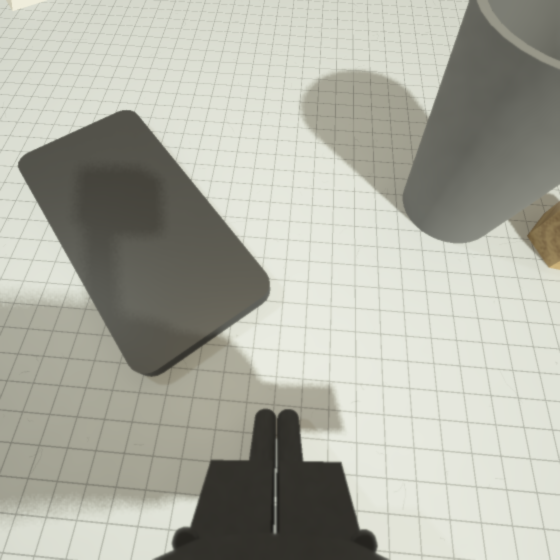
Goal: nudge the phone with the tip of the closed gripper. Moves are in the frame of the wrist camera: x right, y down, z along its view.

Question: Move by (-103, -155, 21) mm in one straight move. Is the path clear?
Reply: Yes.

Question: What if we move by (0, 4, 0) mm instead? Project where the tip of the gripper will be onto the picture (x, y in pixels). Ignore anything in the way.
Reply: (276, 431)

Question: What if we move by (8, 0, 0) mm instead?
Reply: (295, 422)
